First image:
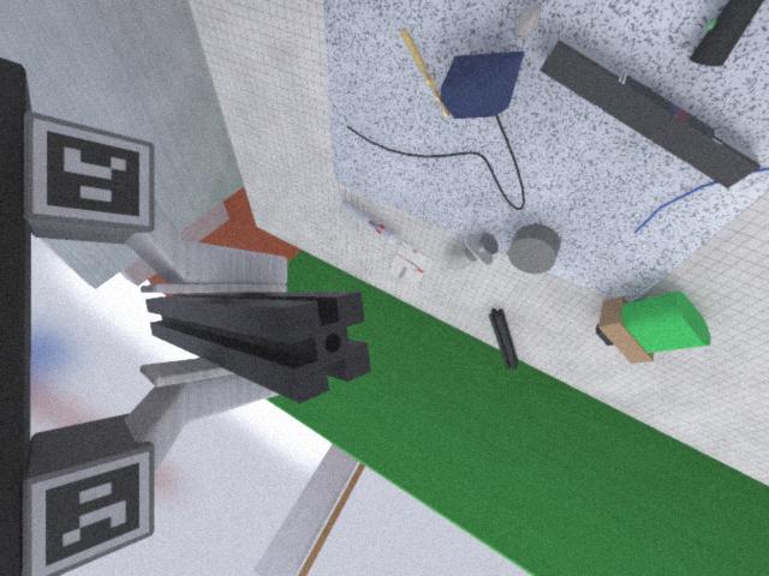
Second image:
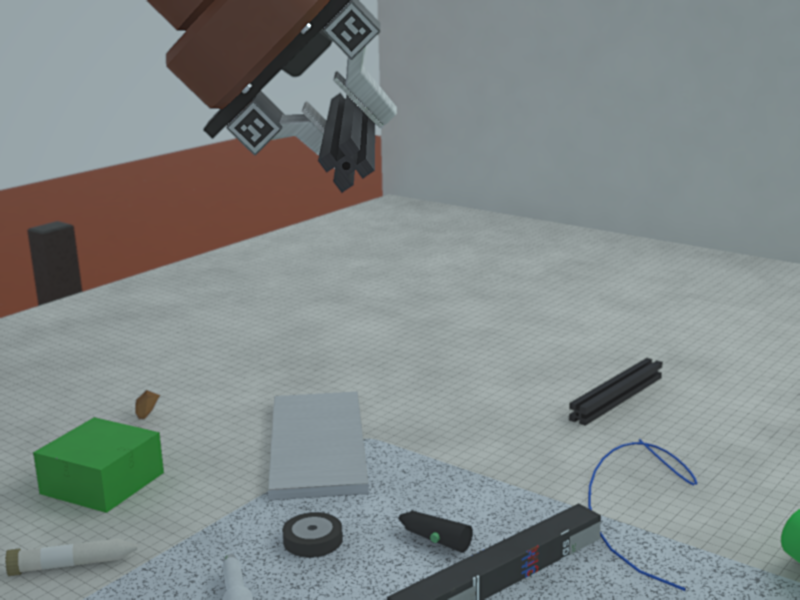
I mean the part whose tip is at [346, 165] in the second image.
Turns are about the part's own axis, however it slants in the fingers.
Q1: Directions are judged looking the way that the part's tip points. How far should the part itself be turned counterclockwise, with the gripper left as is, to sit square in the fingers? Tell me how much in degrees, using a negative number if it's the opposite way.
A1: -9

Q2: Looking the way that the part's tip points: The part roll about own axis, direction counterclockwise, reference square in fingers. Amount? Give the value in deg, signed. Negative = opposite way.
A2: +9
